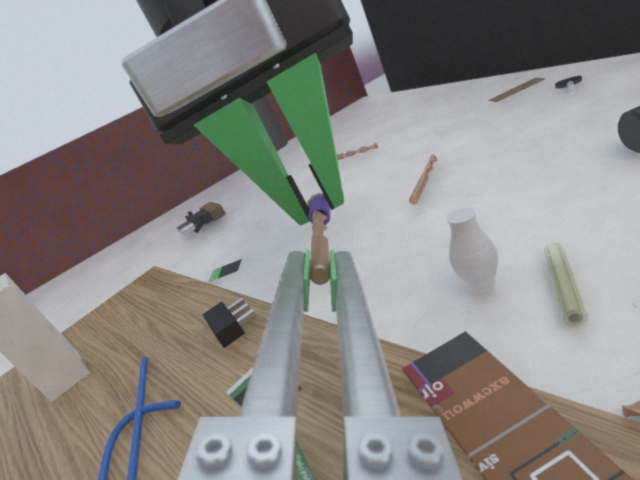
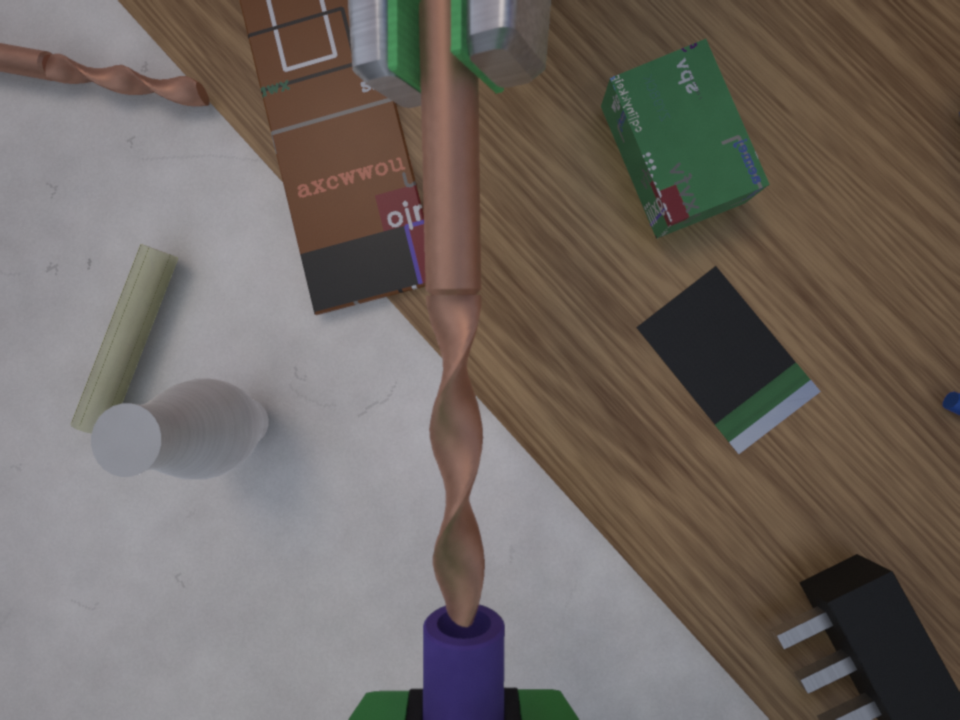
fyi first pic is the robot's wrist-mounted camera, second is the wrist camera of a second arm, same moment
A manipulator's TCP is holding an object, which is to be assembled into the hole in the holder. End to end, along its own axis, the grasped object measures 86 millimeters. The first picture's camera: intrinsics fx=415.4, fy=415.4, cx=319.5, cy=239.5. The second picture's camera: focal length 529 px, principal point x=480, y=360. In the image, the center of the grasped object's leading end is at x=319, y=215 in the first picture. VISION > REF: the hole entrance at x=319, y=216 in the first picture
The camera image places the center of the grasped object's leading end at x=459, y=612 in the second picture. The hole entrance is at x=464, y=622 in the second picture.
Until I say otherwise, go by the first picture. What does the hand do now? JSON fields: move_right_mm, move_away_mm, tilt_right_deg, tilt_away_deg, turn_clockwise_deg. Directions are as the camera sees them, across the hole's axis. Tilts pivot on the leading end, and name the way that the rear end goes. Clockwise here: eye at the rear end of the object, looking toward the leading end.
{"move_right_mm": 0.0, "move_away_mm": 1.4, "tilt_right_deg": 0, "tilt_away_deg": 2, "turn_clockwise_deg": 0}
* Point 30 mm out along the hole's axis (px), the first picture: x=319, y=234
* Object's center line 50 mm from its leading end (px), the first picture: x=319, y=244
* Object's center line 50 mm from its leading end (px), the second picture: x=453, y=275
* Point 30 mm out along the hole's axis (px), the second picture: x=465, y=428
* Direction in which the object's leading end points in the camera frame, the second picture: [0.01, 0.99, 0.11]
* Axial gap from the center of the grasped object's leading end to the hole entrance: 2 mm
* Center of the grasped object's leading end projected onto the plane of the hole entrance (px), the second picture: x=459, y=627
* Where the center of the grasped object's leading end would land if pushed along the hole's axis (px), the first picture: x=319, y=214
